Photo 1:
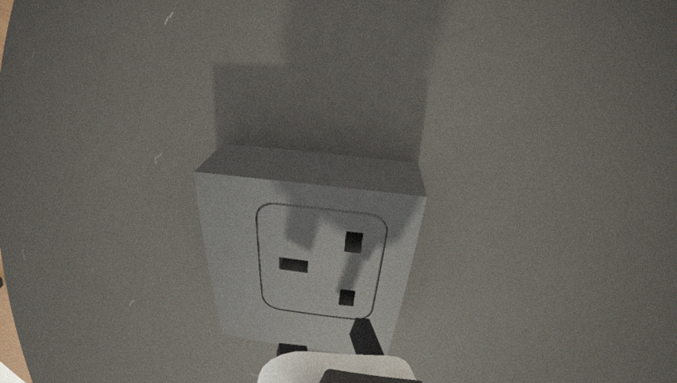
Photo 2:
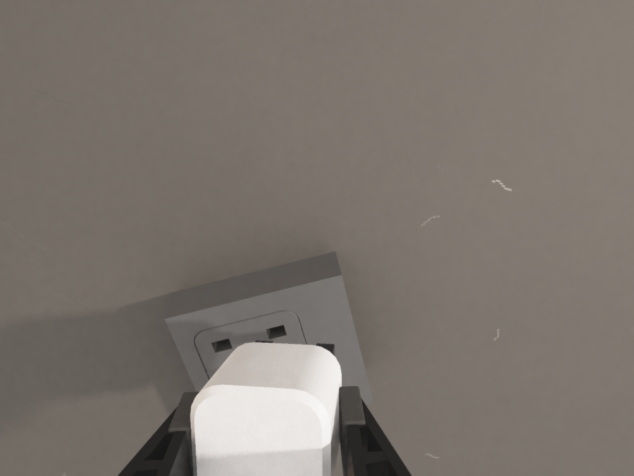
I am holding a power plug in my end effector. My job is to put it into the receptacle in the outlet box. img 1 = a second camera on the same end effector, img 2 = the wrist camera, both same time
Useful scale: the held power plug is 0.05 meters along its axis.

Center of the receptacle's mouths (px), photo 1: [318, 268]
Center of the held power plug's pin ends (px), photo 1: [316, 350]
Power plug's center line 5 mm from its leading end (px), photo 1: [319, 362]
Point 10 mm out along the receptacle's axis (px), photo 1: [313, 291]
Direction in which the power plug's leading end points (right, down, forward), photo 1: [-0.19, -0.34, 0.92]
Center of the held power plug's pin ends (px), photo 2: [295, 372]
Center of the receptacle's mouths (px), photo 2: [256, 358]
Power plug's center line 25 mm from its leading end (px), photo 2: [280, 408]
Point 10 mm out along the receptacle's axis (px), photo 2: [254, 374]
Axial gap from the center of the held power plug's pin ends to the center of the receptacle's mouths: 17.9 mm
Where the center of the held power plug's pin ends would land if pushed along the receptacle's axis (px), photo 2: [294, 343]
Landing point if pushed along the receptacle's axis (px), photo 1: [324, 307]
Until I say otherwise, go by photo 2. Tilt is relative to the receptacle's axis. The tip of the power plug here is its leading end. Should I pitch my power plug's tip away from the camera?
No.
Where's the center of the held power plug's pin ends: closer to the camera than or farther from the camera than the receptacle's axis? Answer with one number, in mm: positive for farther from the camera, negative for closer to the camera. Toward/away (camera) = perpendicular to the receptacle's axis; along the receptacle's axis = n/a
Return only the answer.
-7.3
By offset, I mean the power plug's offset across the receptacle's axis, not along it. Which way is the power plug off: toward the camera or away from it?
Toward the camera, 7.3 mm.
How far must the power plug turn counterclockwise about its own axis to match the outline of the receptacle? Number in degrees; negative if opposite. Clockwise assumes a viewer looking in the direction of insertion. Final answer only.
13
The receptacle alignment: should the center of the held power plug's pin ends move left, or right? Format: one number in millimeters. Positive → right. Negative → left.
-15.0
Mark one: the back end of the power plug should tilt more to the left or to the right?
right
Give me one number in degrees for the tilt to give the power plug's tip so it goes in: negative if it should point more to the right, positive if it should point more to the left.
+13°
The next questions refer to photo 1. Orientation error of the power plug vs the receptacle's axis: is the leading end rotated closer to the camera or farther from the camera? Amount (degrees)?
11° farther
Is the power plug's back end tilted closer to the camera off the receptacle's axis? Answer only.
Yes
